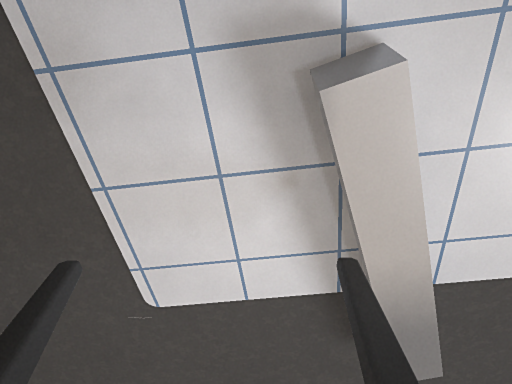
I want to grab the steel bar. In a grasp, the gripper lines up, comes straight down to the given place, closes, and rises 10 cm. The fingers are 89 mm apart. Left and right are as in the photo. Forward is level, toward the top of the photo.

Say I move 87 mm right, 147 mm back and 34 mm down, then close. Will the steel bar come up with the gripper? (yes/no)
no

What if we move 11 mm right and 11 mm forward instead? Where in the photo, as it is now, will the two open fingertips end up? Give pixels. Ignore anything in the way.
(106, 241) and (376, 238)

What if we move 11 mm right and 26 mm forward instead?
(94, 205) and (385, 201)

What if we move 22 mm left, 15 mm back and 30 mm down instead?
(70, 239) and (270, 236)

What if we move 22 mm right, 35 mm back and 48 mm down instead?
(180, 243) and (352, 241)

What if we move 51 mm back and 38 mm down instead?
(139, 278) and (309, 276)
